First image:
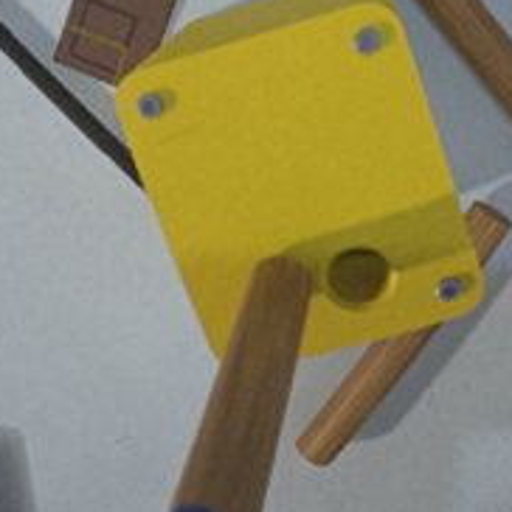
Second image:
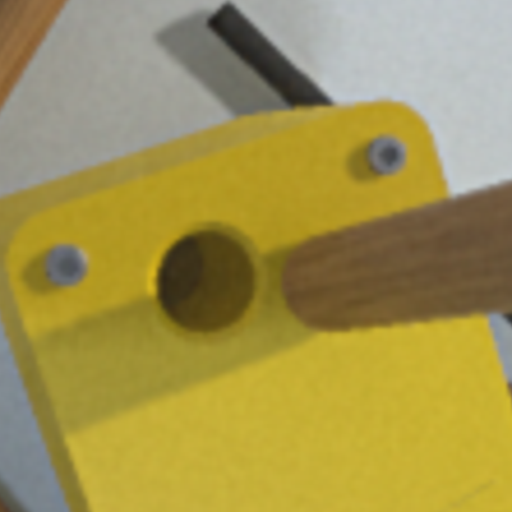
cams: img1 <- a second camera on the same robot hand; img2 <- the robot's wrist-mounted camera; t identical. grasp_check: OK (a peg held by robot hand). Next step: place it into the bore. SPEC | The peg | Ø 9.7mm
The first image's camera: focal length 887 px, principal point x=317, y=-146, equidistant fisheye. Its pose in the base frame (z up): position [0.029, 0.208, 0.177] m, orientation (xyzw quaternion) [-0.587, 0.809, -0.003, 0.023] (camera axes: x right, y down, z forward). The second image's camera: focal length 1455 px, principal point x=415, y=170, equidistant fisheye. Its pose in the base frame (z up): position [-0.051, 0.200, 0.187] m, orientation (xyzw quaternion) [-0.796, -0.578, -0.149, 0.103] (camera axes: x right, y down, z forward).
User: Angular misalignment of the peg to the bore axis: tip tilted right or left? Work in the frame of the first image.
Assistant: right
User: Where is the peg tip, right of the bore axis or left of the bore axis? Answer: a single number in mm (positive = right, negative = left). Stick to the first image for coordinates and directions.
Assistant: -11.6
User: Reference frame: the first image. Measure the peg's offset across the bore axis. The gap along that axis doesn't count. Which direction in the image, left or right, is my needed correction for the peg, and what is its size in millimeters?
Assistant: Right, 11.6 mm
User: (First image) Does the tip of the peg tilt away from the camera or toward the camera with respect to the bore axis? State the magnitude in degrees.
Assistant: 9° toward
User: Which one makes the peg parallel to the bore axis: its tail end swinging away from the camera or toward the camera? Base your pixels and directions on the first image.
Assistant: toward
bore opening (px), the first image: x=359, y=278
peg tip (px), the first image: x=282, y=281
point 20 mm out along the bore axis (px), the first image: x=360, y=341
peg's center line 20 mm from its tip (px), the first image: x=259, y=362
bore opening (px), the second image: x=208, y=282
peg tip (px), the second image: x=328, y=283
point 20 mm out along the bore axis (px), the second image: x=261, y=302
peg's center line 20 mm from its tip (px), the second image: x=416, y=265
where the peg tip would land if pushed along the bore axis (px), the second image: x=323, y=282
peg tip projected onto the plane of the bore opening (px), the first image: x=283, y=276
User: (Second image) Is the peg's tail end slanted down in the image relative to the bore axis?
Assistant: no
